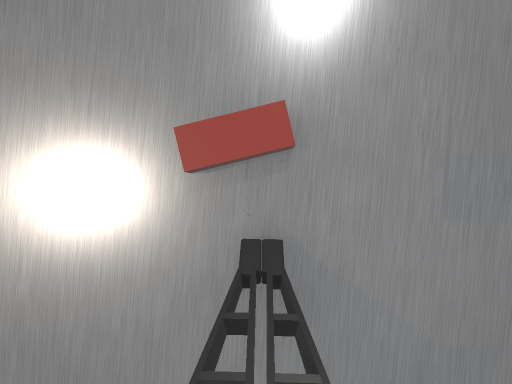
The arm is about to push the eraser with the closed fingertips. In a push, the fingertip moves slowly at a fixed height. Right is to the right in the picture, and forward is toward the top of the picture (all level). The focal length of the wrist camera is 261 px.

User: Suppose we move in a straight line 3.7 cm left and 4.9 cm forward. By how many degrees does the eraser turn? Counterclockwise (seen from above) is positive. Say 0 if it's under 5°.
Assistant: -25
